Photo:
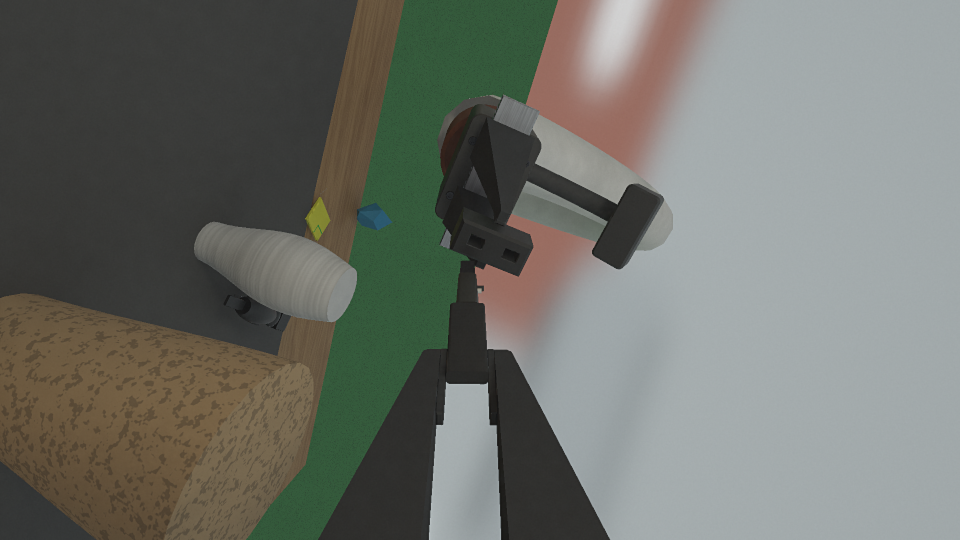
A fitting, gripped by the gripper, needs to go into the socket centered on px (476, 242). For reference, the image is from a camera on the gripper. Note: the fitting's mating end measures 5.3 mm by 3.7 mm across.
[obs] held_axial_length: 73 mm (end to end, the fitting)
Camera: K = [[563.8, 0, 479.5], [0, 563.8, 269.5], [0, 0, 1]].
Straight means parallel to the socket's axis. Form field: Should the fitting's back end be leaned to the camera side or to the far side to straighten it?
The back end should be leaned 3° to the camera side.
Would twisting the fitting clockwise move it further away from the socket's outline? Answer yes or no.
No
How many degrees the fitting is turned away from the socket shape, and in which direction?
22° counterclockwise
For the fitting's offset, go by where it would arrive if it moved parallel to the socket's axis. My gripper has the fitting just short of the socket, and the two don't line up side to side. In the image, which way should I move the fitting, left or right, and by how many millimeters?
Right, 3.2 mm
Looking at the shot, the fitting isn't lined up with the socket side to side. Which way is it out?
Left
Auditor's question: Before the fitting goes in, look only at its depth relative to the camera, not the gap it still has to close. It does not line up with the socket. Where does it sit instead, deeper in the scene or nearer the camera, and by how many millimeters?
Deeper in the scene, 8.4 mm
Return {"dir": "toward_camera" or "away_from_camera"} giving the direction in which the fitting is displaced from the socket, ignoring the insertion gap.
{"dir": "away_from_camera"}
